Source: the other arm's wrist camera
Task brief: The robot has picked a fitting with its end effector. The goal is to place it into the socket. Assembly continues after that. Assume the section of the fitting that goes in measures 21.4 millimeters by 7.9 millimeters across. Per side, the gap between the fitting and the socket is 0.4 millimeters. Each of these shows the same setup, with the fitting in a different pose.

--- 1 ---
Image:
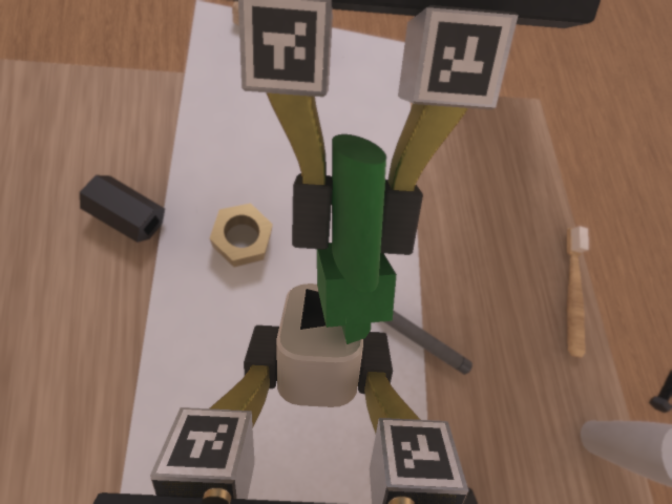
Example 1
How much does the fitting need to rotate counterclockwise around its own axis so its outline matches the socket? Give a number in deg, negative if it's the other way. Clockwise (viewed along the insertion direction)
-10

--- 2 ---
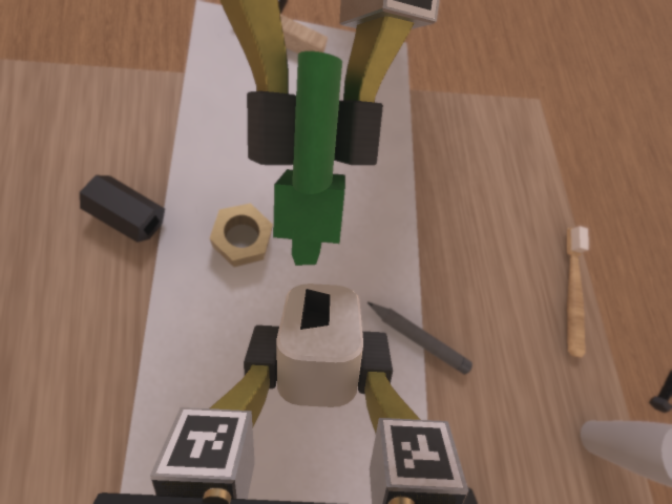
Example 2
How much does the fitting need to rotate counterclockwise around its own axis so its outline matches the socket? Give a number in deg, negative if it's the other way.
2

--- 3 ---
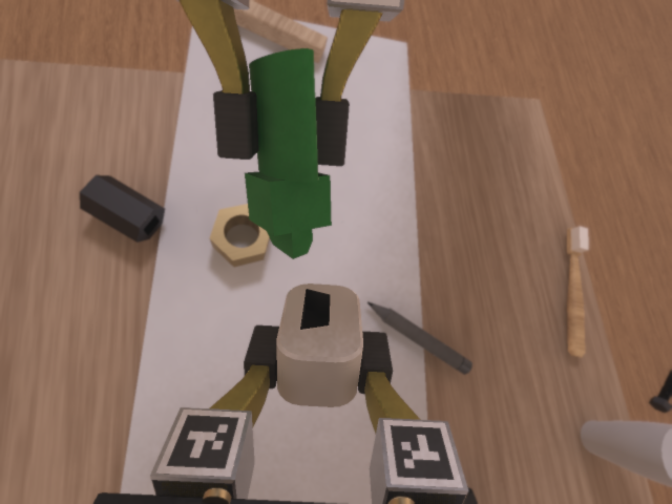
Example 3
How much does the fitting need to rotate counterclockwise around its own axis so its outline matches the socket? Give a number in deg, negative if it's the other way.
-31

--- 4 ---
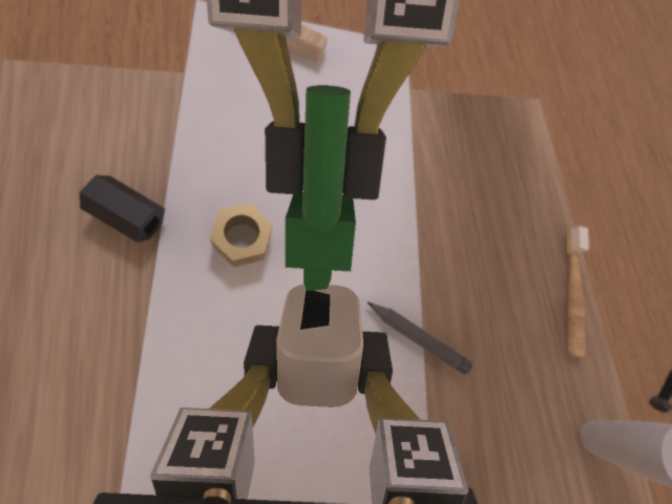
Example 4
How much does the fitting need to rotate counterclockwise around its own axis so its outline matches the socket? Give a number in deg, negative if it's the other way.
0

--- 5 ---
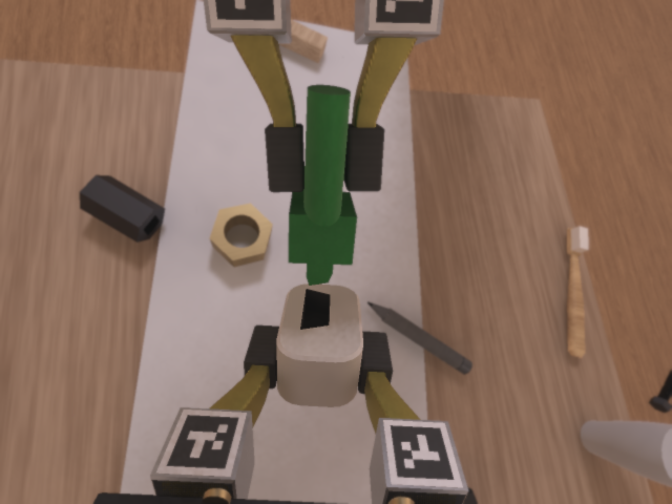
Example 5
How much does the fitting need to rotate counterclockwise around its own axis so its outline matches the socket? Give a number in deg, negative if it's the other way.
-4

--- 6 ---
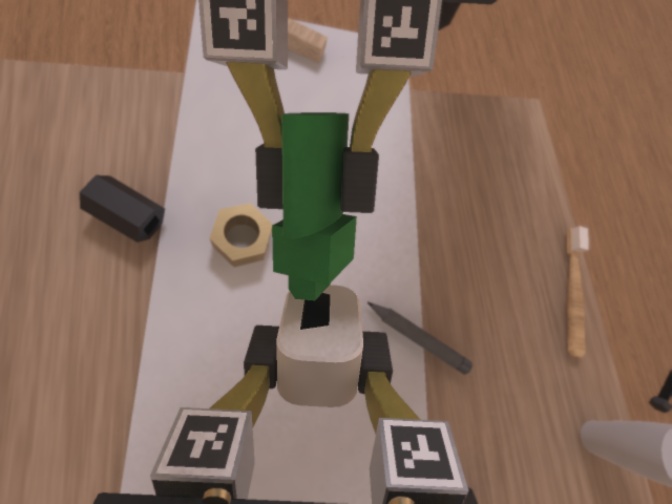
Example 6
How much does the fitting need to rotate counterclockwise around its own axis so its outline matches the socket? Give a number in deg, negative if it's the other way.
22

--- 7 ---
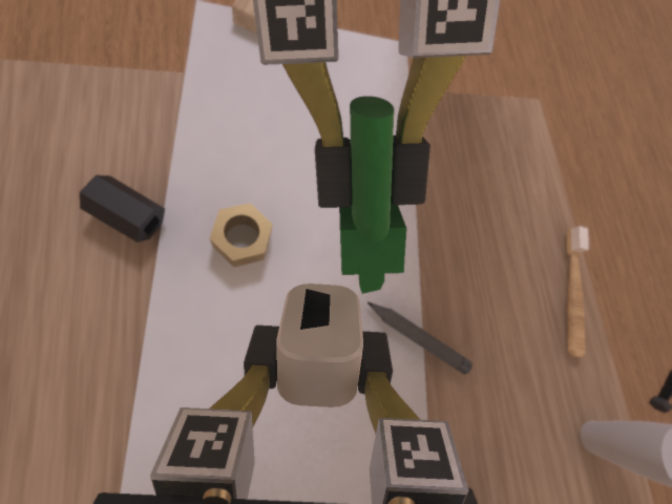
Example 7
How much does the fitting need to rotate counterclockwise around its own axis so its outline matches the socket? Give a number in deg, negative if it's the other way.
-1

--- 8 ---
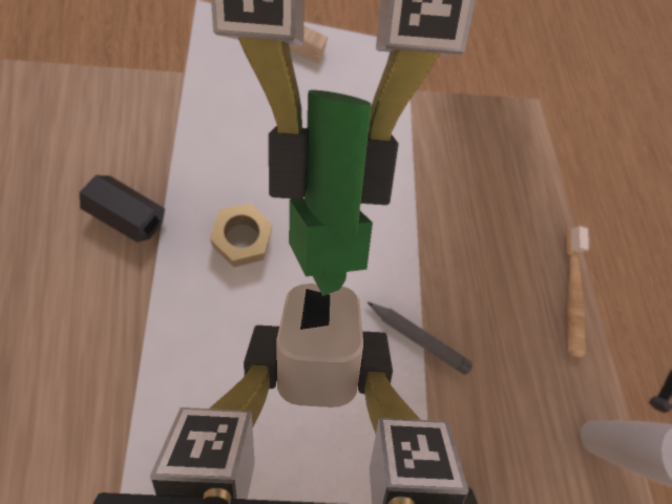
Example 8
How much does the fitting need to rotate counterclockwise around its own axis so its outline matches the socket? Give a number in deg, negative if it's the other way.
-19
